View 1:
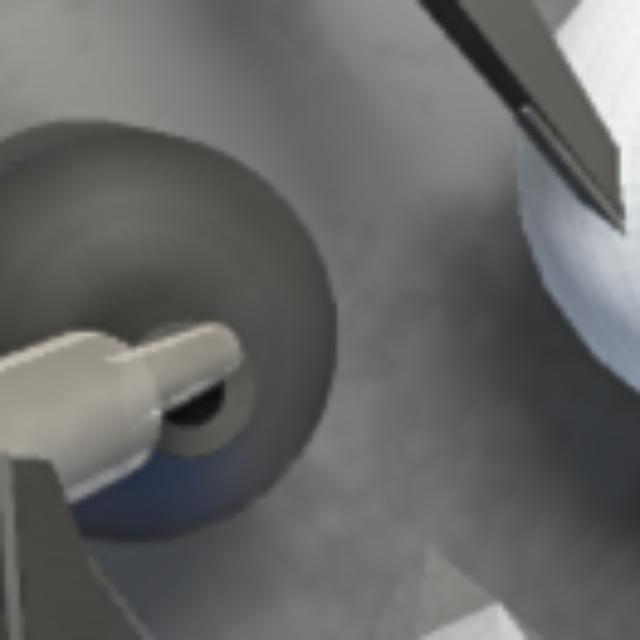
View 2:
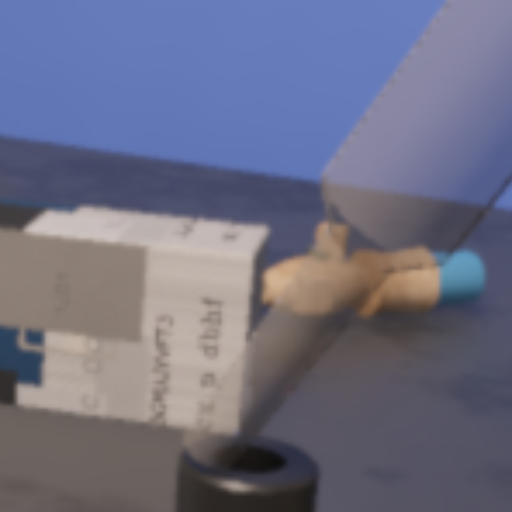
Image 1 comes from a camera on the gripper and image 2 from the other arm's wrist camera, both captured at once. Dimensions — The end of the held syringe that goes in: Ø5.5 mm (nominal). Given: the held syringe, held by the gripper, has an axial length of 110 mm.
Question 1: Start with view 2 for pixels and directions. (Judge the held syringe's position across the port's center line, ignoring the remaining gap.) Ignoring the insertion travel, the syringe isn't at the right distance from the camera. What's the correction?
Move it farther from the camera.
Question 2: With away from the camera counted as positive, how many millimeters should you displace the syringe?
2.0 mm
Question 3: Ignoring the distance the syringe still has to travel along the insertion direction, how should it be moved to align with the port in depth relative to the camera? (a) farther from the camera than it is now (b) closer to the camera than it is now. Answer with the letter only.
a
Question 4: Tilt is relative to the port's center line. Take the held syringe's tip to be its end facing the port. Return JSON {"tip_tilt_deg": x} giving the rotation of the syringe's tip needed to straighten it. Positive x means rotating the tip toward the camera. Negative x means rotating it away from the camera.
{"tip_tilt_deg": 13}
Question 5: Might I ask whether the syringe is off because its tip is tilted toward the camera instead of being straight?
No
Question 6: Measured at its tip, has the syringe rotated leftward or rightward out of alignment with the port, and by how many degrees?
Leftward, 28°
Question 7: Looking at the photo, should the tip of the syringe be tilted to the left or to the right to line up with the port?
To the right.
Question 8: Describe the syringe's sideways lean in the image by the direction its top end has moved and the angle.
Right, 28°
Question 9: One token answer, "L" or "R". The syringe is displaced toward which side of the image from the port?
L
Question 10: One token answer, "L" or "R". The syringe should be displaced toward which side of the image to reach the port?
R
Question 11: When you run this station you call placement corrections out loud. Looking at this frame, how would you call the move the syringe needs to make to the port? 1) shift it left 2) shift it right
2
